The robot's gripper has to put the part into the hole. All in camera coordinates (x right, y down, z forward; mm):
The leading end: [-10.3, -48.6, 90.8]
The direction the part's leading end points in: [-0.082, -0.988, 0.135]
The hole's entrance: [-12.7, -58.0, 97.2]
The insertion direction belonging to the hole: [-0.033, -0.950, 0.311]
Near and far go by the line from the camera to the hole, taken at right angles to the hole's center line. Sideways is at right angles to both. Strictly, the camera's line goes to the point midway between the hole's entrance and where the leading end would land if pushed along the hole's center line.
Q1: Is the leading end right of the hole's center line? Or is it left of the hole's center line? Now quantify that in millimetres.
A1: 1.6 mm right
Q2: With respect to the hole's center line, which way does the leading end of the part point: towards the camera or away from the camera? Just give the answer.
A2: Towards
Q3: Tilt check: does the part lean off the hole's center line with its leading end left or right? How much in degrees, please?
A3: 4° left
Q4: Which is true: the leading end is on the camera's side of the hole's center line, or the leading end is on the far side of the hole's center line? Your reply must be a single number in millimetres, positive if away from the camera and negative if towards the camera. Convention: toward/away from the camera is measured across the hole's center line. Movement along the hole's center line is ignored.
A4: -3.4
